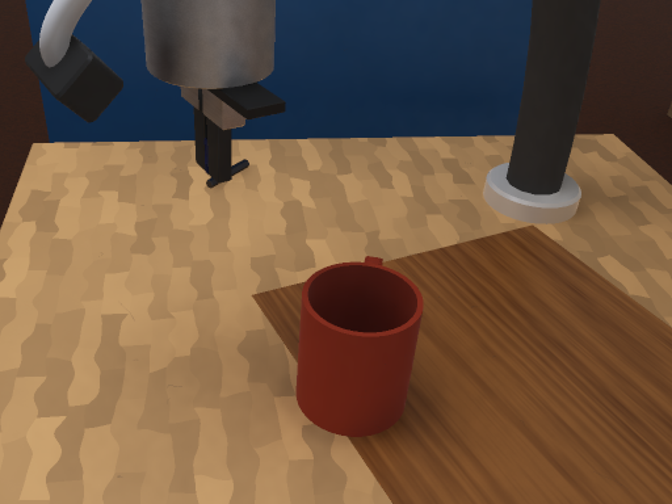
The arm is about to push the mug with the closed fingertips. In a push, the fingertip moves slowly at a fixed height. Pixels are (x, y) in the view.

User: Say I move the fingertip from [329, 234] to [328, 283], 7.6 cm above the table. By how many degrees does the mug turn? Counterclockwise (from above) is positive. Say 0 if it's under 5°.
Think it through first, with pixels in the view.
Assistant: In the view, it goes mostly down.
The center of mass is at [356, 348]. Projected to the push's height, it's at [363, 298].
The push's line passes left of the center of mass.
Pushing down, left of the center of mass, turns it counterclockwise.
Answer: 23
